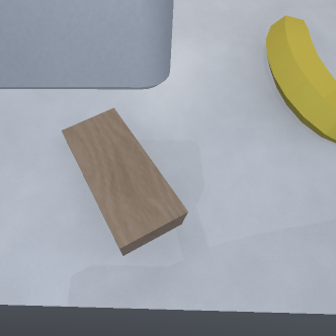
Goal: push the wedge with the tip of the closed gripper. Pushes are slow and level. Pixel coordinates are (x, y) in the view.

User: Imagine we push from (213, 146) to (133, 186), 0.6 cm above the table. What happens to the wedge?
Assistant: It slides along with almost no turn.
